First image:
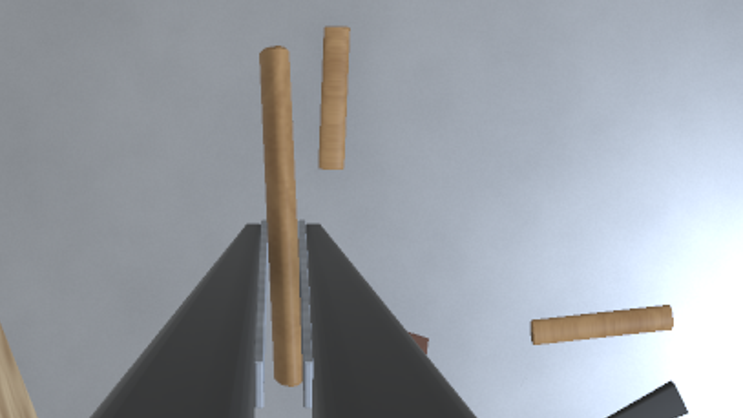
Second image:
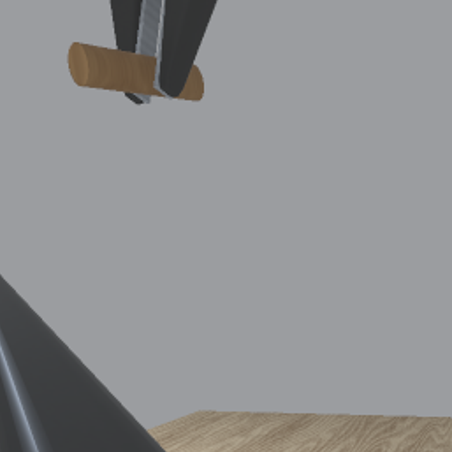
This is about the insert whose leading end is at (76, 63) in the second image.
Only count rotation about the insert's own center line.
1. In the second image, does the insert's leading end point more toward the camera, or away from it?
Toward
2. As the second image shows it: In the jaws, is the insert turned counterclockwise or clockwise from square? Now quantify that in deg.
6° counterclockwise
